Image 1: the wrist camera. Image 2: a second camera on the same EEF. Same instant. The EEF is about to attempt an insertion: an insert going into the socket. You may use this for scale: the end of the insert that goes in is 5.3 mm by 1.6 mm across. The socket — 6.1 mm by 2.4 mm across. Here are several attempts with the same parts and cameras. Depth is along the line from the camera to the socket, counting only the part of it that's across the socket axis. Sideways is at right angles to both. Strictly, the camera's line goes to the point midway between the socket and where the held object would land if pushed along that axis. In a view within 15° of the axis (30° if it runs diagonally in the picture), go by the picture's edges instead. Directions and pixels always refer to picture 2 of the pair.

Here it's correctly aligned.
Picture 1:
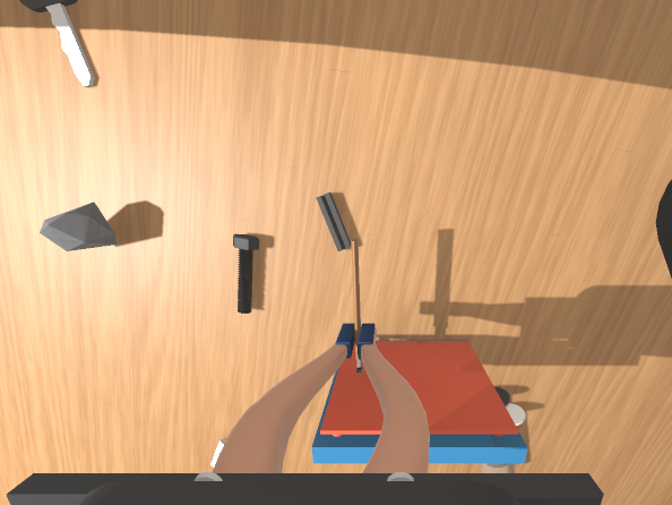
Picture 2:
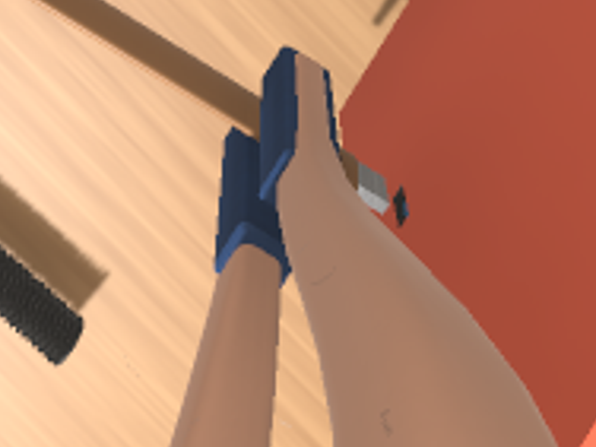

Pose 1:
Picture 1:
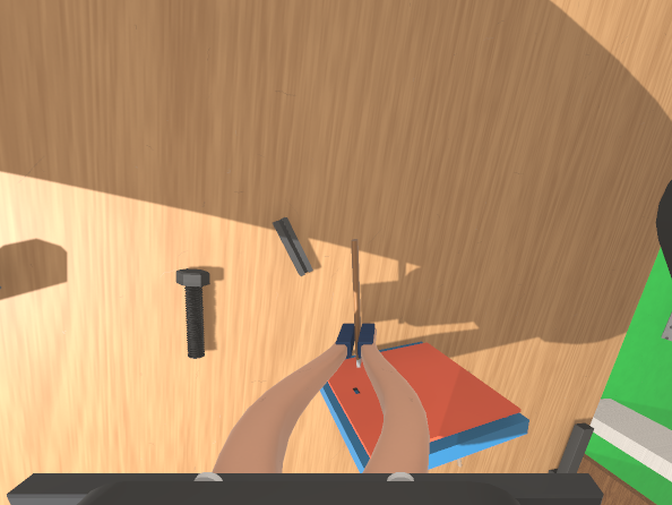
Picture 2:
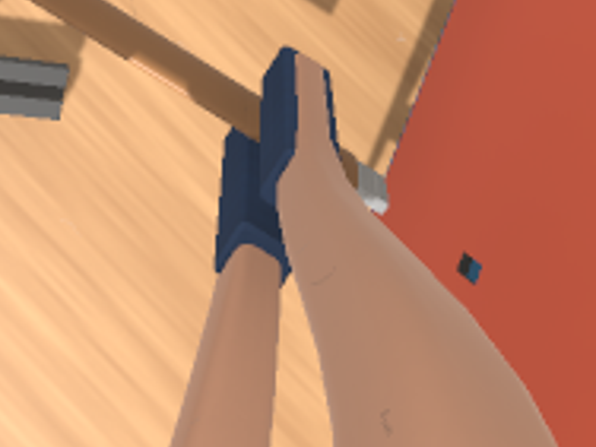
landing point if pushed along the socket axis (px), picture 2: [476, 249]

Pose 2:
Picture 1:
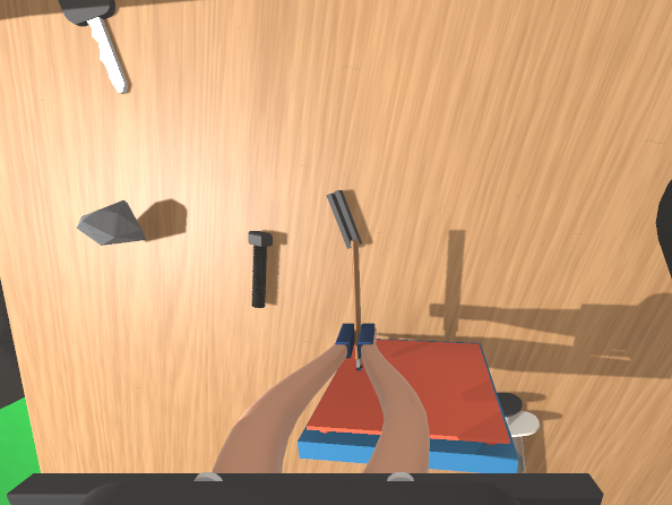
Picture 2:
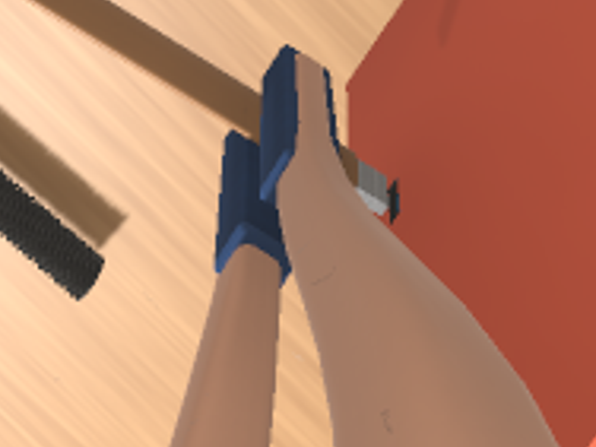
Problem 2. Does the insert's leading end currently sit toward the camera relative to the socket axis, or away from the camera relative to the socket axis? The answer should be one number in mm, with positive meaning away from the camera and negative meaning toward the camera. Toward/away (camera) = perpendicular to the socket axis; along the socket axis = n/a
0.4
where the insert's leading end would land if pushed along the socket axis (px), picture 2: [392, 200]

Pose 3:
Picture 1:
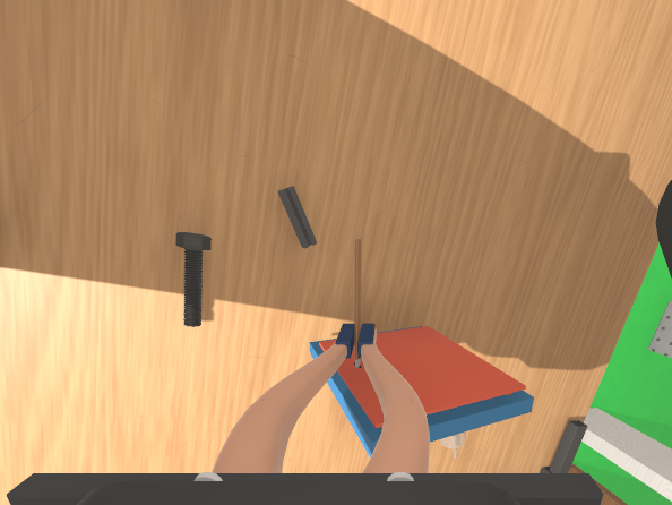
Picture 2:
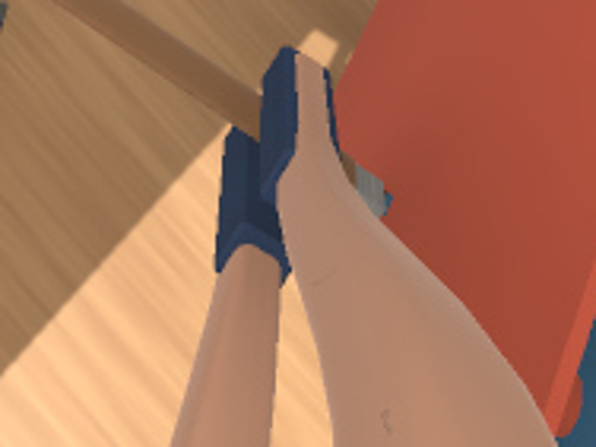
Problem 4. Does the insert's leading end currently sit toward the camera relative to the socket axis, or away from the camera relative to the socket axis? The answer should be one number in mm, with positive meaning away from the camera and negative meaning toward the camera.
-0.3
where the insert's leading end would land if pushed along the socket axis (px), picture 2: [382, 201]

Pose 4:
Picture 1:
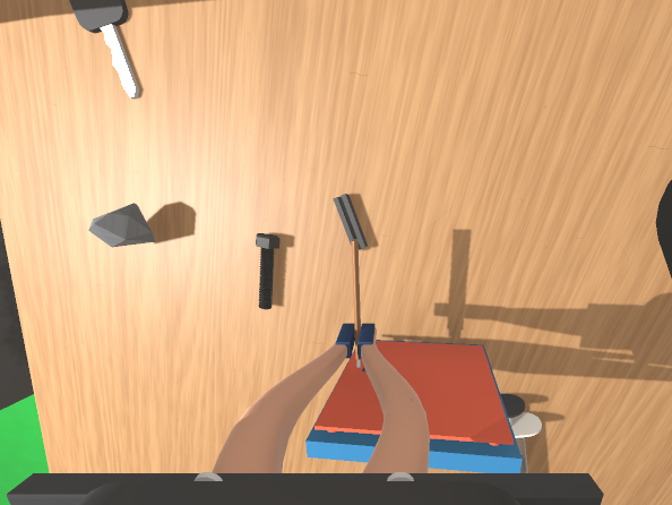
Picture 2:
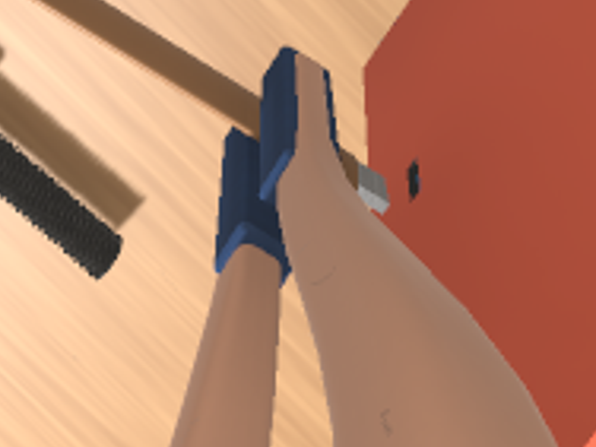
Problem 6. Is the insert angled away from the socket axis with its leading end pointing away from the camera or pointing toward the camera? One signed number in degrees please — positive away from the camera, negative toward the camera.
0
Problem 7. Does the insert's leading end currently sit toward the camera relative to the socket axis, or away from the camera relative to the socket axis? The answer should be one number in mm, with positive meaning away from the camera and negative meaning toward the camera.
-0.7
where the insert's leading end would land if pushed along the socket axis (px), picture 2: [404, 208]

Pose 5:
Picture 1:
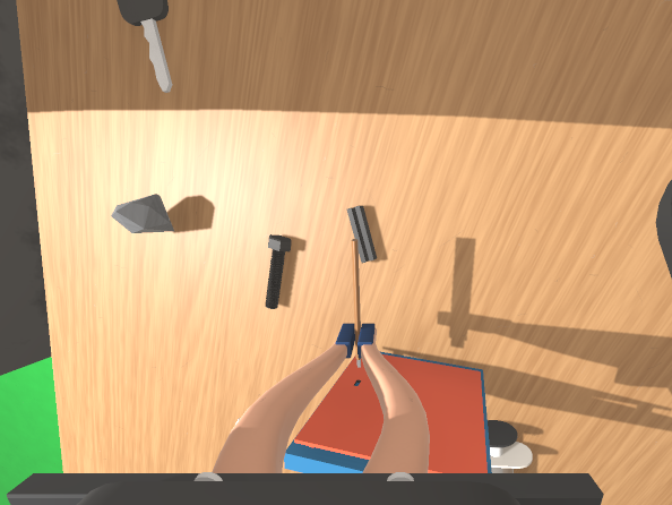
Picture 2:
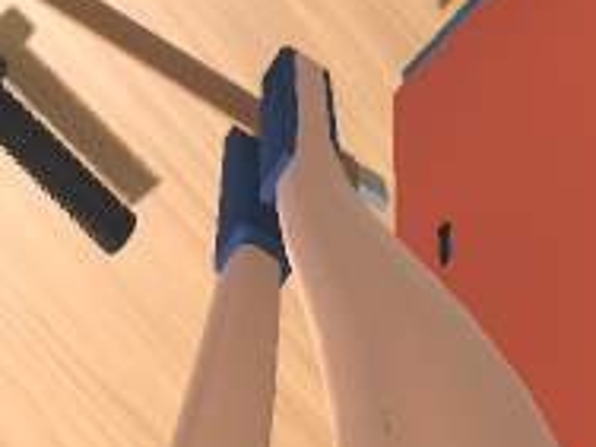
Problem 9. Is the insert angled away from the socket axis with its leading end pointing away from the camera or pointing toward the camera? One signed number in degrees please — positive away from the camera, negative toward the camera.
-3
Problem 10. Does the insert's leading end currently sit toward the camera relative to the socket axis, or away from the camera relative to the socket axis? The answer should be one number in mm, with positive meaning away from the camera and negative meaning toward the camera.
-0.2
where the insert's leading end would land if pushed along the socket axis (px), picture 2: [446, 242]
